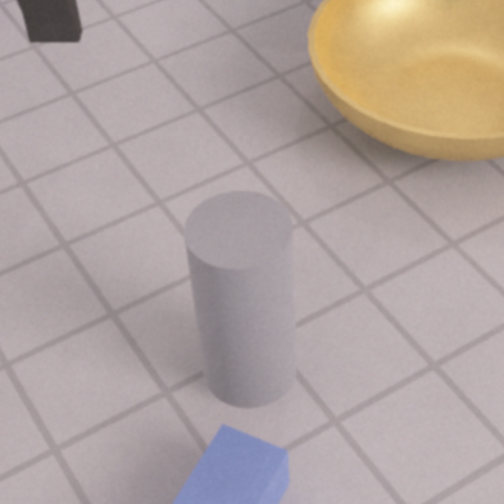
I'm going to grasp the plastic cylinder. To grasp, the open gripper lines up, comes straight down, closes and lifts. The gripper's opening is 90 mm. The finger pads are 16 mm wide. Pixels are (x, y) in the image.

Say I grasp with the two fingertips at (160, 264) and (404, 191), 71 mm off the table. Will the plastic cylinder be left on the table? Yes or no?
No
